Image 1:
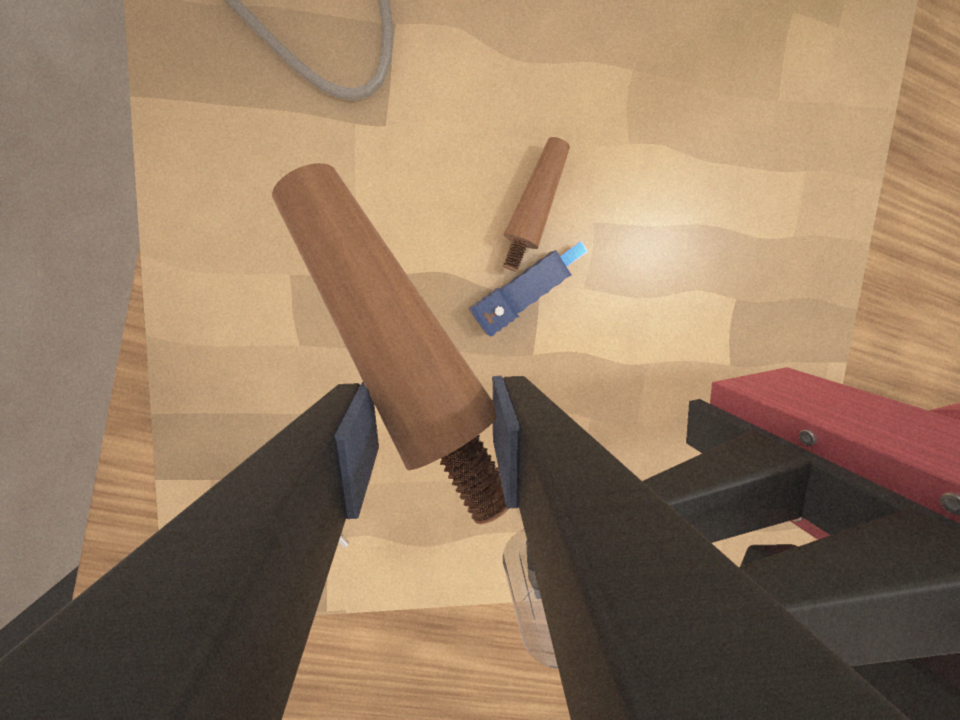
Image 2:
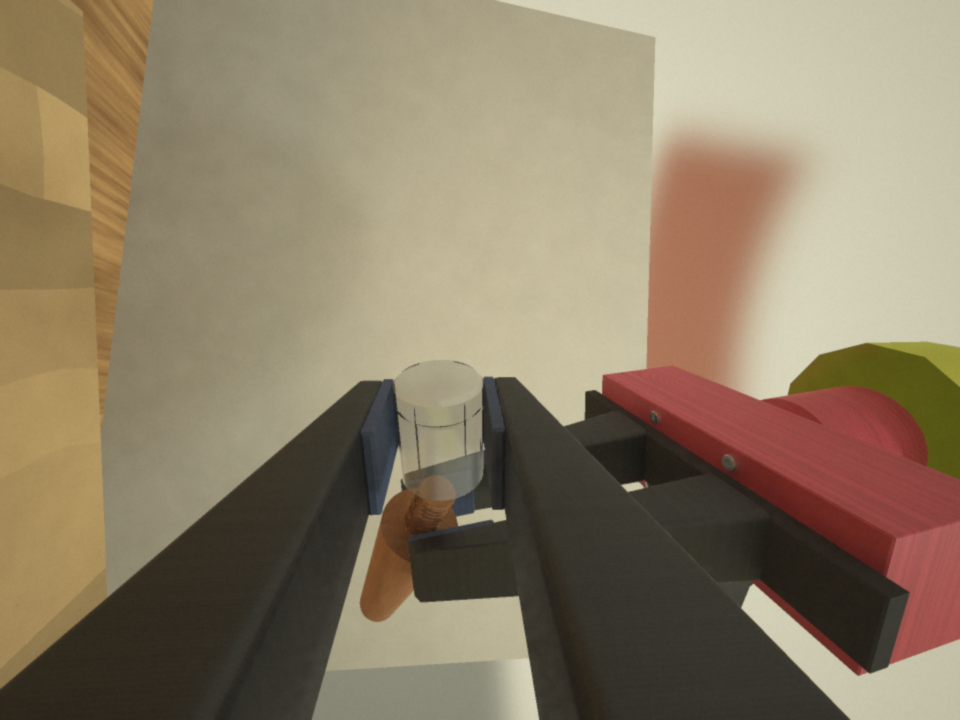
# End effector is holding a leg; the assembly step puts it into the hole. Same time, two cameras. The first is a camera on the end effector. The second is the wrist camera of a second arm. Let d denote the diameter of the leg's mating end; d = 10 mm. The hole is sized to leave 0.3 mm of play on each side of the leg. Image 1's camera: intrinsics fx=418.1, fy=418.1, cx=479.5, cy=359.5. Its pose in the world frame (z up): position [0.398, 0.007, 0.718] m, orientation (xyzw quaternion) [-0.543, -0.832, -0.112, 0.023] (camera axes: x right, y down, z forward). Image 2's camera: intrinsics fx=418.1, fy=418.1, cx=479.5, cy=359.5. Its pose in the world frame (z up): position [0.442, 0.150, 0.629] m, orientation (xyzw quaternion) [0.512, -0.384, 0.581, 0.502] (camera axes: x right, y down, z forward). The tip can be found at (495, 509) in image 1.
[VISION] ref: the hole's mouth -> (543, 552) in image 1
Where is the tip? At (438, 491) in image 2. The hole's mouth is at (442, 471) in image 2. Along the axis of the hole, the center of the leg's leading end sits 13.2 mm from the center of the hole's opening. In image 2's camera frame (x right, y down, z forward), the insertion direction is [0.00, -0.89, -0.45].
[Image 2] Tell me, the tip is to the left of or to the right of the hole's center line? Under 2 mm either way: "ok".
ok
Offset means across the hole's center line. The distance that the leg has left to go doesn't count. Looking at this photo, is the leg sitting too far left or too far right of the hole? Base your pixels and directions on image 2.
It's sitting too far left.
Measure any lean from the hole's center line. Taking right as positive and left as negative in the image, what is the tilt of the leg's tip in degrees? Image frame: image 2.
18°
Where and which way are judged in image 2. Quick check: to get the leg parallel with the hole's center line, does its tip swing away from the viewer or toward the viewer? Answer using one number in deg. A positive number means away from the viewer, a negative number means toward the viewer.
16
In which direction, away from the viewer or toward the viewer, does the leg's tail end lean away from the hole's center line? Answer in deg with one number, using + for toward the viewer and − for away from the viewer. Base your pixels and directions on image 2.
-16
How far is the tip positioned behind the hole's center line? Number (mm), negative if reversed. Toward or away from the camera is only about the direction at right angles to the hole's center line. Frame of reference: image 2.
7.8
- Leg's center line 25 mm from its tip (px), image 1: (433, 404)
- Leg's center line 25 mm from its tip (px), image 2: (413, 536)
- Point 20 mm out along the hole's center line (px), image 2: (446, 534)
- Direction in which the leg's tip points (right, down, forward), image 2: [0.35, -0.72, -0.60]
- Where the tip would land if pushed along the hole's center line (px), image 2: (435, 450)
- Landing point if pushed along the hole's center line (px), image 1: (507, 559)
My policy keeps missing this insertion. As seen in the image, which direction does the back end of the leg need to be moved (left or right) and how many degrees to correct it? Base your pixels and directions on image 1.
Right, 17 degrees
